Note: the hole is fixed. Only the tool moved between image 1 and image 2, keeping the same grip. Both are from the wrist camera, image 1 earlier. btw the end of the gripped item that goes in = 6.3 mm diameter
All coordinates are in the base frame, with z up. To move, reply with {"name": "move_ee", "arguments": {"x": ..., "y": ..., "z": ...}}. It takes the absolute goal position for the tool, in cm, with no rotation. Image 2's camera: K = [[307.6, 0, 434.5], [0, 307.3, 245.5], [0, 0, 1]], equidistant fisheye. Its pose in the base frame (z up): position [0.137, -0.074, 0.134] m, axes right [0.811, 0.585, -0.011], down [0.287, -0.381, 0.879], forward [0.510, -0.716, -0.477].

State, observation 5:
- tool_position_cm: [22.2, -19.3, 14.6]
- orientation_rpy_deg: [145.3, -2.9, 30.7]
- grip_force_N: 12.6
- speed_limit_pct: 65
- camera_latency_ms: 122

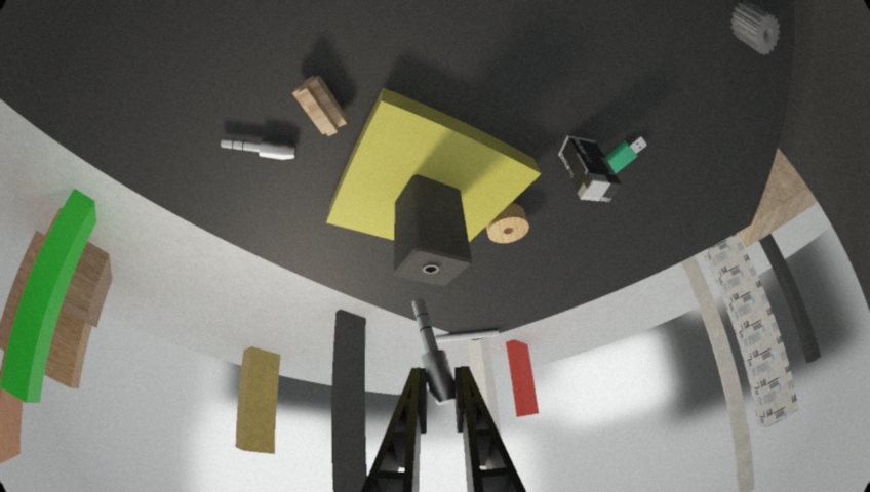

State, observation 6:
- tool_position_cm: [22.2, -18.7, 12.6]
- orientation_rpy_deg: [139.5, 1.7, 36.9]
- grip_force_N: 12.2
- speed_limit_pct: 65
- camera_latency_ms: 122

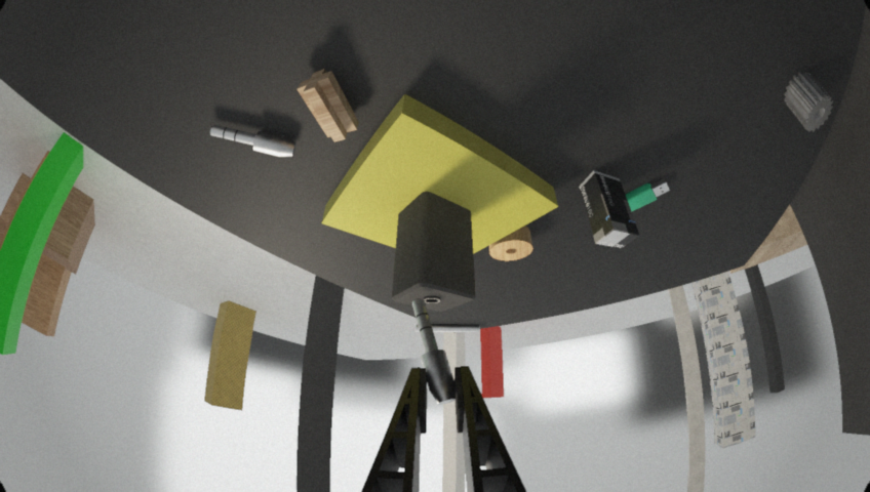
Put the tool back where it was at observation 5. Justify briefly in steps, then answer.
Now at [22.2, -18.7, 12.6]
Move by [0.0, -0.6, 2.0]
x: 22.2 + 0.0 = 22.2
y: -18.7 - 0.6 = -19.3
z: 12.6 + 2.0 = 14.6
Final answer: {"name": "move_ee", "arguments": {"x": 22.2, "y": -19.3, "z": 14.6}}
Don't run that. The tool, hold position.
{"name": "move_ee", "arguments": {"x": 22.2, "y": -18.7, "z": 12.6}}
